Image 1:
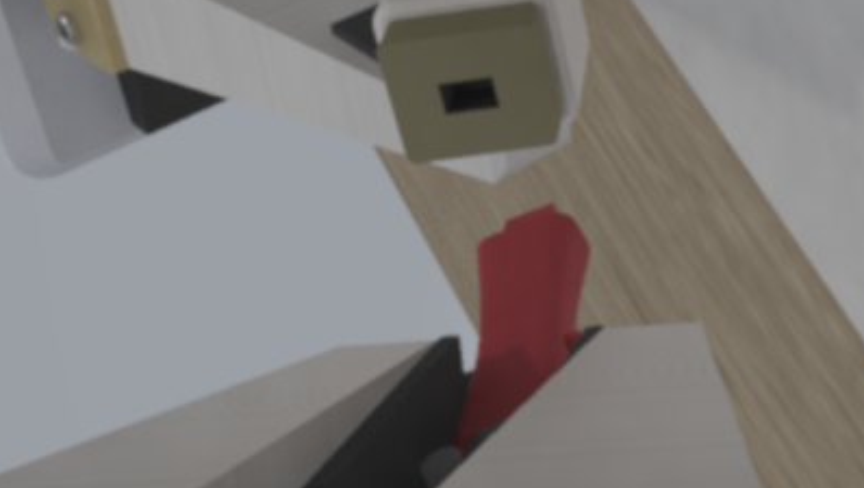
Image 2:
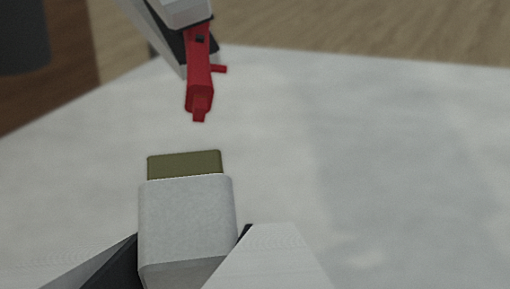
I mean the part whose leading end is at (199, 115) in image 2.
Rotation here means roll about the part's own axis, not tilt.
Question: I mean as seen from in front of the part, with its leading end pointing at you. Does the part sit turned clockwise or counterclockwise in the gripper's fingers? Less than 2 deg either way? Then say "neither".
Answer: Clockwise
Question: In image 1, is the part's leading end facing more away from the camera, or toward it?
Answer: Away
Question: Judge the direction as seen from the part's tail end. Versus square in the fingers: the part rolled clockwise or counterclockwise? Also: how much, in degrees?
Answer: Counterclockwise, 16 deg
